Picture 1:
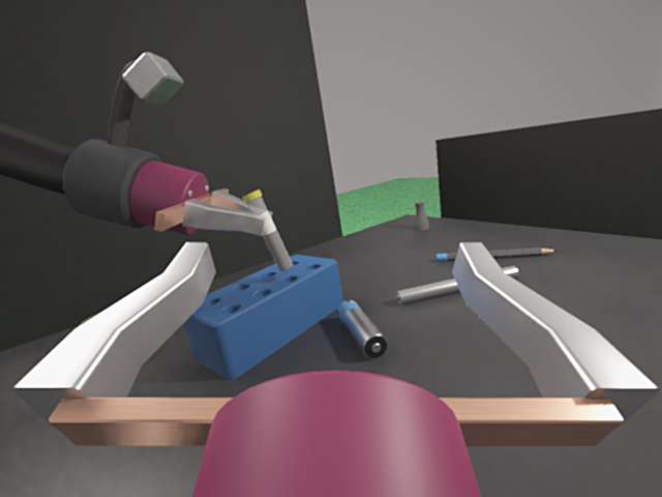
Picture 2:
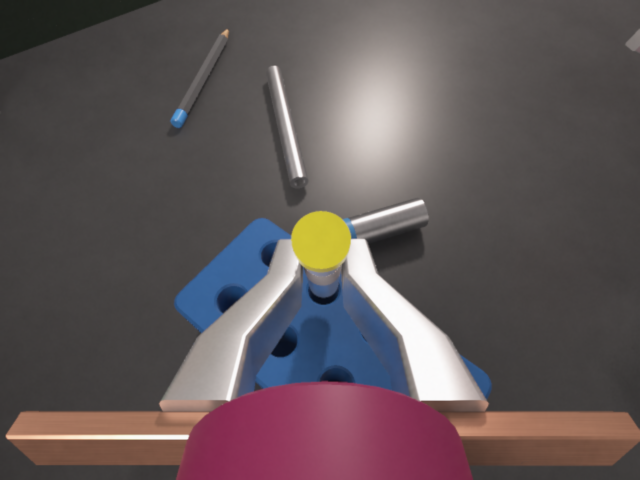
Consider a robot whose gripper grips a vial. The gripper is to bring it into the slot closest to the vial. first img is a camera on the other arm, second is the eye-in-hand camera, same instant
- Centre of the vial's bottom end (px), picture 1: (286, 268)
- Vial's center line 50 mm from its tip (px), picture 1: (263, 220)
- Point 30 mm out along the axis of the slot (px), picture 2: (324, 264)
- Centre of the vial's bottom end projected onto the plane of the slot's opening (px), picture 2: (323, 291)
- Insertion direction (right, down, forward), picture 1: [0.16, 0.94, 0.29]
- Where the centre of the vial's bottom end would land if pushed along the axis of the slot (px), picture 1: (288, 278)
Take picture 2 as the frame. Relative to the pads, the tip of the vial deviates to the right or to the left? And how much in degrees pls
Right, 1.1°
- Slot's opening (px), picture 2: (323, 289)
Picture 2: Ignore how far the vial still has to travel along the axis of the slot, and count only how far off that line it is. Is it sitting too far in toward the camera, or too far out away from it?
Too far in toward the camera
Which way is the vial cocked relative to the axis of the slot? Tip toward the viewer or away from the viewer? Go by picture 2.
Away
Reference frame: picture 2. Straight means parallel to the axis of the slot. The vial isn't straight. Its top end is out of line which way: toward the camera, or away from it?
toward
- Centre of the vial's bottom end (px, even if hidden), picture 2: (323, 283)
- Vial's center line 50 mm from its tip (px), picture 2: (322, 260)
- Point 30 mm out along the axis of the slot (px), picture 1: (283, 249)
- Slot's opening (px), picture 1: (289, 278)
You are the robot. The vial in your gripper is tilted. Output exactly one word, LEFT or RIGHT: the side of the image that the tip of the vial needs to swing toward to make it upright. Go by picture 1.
LEFT
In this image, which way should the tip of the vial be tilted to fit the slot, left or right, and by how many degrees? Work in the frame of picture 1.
Left, 12.8 degrees
